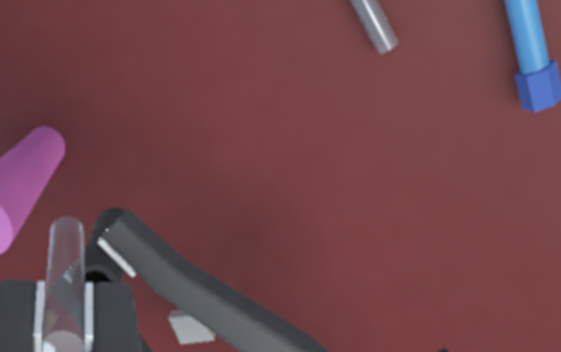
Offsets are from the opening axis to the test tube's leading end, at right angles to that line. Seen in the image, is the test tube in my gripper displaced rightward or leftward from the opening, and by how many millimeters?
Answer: Leftward, 15.0 mm
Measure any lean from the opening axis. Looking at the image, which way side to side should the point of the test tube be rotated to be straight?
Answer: Right
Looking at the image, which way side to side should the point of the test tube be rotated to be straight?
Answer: Right
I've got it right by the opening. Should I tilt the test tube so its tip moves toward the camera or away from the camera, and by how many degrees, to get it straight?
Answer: Tip away from the camera, 2°
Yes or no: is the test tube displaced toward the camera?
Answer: Yes
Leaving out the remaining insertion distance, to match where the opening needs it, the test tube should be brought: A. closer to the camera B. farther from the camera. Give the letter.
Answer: B
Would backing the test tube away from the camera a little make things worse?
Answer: No
